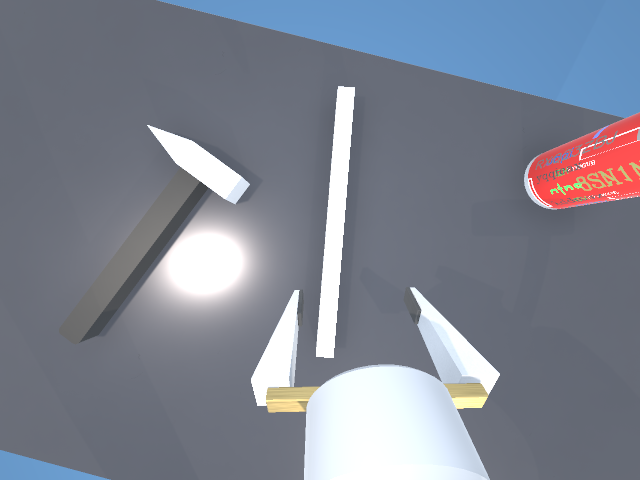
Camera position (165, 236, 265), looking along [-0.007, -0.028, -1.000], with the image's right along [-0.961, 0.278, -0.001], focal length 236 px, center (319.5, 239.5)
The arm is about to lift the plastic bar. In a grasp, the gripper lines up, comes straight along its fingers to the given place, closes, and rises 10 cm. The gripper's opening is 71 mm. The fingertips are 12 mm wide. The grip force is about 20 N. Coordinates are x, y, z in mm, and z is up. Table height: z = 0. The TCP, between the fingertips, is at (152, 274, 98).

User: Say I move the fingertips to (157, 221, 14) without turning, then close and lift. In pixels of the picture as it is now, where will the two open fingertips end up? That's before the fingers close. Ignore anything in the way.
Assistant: (290, 232) and (356, 230)

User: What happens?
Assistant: It's held firmly, and lifts cleanly.

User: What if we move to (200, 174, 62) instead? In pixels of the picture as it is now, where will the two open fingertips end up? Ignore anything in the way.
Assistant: (221, 190) and (303, 188)

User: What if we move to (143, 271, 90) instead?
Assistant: (314, 285) and (410, 283)
